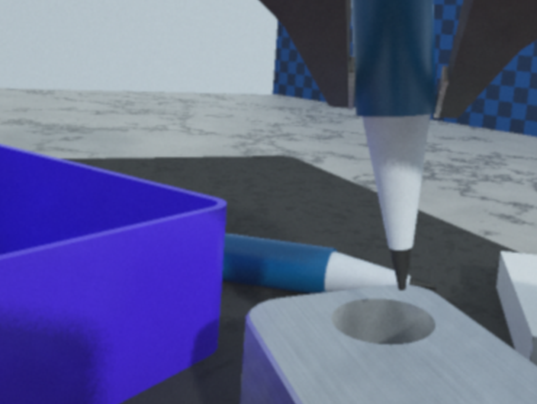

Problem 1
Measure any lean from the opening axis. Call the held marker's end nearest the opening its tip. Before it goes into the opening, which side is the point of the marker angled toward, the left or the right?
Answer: It's angled toward the right.
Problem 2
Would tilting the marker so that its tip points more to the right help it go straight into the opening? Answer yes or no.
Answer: no
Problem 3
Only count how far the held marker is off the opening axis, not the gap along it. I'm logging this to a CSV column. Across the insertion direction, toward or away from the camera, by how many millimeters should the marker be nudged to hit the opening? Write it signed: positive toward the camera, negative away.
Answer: -2
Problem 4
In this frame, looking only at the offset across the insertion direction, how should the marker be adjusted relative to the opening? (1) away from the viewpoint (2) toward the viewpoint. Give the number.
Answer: 1
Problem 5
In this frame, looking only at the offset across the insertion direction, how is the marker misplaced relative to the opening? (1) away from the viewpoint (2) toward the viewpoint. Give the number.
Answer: 2
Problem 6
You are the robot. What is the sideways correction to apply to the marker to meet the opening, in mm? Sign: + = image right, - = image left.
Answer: -4 mm
